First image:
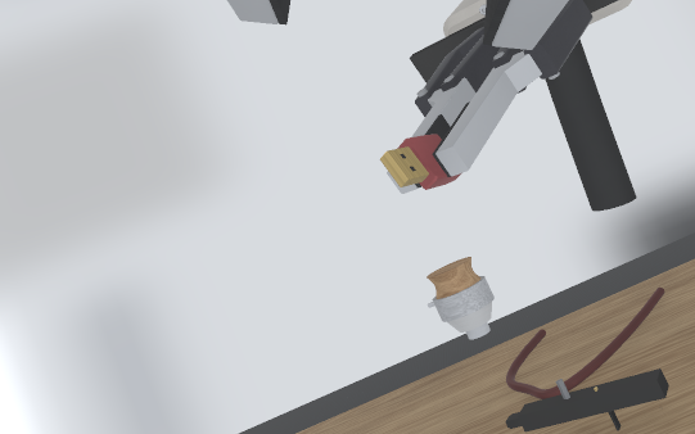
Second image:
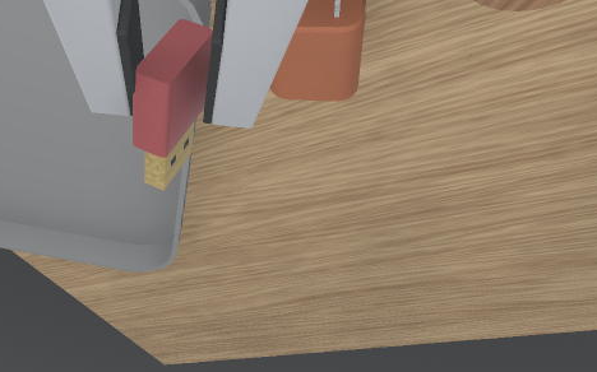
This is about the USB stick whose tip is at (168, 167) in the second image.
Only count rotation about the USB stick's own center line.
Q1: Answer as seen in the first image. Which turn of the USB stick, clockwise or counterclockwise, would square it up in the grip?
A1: clockwise
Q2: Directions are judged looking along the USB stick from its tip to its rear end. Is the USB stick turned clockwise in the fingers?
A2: no
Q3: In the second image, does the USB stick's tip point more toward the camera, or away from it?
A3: away
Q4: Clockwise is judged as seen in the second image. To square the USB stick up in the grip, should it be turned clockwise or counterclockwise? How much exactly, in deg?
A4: counterclockwise, 22.6°
